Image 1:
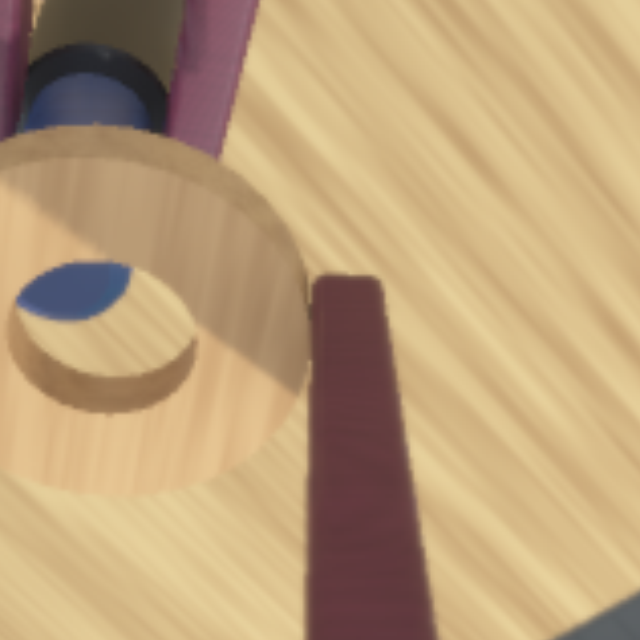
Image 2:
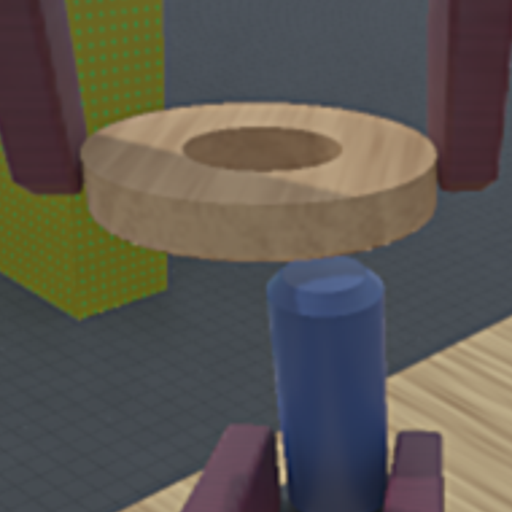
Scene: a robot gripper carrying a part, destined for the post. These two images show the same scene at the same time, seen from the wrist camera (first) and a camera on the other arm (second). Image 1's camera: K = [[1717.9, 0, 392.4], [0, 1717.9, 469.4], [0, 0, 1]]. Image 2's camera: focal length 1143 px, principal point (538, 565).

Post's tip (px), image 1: (58, 270)
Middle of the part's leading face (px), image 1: (108, 303)
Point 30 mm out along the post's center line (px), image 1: (18, 446)
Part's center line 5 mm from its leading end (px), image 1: (103, 335)
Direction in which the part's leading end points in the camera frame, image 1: [-0.02, -0.65, 0.76]
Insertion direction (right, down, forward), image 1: [-0.05, -0.58, 0.82]
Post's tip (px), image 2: (324, 272)
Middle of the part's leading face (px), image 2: (267, 201)
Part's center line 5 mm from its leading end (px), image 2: (263, 154)
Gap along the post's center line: 9.9 mm
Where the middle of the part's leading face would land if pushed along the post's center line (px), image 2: (275, 283)
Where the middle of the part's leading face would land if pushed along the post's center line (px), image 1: (117, 251)
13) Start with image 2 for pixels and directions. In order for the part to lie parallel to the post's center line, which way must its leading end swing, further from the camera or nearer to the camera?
Further
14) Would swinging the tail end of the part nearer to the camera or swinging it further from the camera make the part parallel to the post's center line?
Nearer
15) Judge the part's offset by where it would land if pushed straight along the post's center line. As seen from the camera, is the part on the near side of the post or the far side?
near
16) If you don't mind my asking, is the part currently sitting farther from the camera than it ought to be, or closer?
closer
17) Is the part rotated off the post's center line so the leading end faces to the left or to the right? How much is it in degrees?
1 deg left
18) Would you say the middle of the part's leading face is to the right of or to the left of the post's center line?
Left
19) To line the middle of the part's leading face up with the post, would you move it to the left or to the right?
Right
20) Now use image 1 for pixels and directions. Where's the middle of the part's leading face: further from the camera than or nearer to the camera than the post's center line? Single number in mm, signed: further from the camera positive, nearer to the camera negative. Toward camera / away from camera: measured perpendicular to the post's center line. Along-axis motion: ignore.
-3.4
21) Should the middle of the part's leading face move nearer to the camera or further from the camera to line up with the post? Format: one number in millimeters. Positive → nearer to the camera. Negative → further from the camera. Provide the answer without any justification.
-3.4
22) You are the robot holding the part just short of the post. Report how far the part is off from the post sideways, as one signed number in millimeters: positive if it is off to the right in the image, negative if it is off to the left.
+5.1 mm
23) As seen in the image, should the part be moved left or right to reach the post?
Left
